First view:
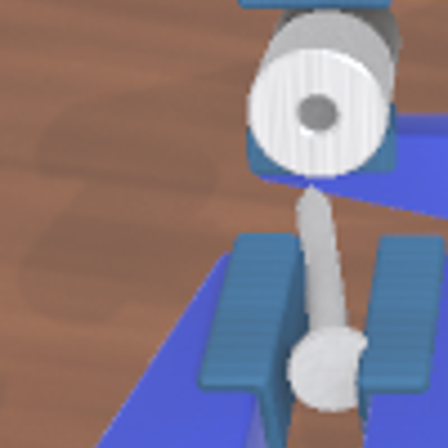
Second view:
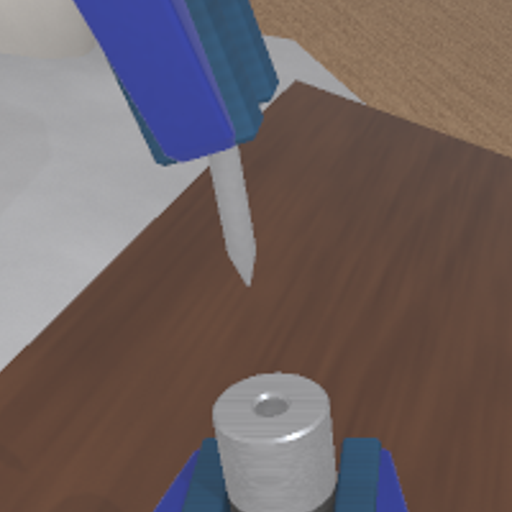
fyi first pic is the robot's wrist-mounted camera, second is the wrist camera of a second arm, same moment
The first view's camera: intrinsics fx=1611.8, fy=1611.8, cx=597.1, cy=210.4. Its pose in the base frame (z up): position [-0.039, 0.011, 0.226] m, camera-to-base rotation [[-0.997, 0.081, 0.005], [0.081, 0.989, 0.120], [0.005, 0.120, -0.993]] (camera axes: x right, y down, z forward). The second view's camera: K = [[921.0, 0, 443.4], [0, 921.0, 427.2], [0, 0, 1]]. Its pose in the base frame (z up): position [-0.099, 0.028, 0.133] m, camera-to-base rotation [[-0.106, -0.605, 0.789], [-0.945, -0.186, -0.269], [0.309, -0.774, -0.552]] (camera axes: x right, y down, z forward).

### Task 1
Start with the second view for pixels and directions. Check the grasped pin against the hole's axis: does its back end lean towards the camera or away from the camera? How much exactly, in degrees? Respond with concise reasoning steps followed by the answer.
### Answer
Leading end at (248, 284)
10 mm back along its center line: (232, 201)
If it were straight, that would be at (234, 193)
The difference has a component of 6.8 px towards the camera
At about 4.44 px/mm, that's 6.8 / 4.44 = 1.5 mm
Its back end leans asin(1.5 / 10) = 9° that way, so its leading end points away from the camera
Answer: 9° towards

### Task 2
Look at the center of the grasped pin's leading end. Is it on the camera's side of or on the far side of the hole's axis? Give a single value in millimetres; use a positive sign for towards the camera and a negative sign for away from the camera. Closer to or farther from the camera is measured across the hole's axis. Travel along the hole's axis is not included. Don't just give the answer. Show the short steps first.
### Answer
The second view: leading end at (248, 284), hole at (270, 404)
The first view: leading end at (310, 187), hole at (317, 115)
Let g be the gap along the axis, d the offset away from the second view's camera, and s the offset to the right in the second view
s ≈ -0.5 mm
In the second view it looks 12.6 mm out along the axis: 0.8 g + 0.6 d = 12.6
In the first view it looks 1.2 mm across the axis (right is positive): -0.86 d - 0.5 s = 1.2
Solving: g = 16.6 mm, d = -1.1 mm
Answer: 1.1
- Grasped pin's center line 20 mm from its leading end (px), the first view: (324, 292)
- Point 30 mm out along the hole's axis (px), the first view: (277, 254)
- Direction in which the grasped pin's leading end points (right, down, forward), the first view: [-0.21, -0.41, 0.89]
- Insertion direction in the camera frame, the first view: [-0.05, -0.42, 0.91]
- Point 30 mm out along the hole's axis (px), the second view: (233, 153)
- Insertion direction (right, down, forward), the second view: [0.00, 0.78, 0.63]
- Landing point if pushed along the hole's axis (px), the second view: (267, 410)
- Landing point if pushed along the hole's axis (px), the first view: (329, 117)

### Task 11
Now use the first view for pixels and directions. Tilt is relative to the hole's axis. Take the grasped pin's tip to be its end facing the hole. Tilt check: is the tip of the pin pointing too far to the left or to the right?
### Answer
left

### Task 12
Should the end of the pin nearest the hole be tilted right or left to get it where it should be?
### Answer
right
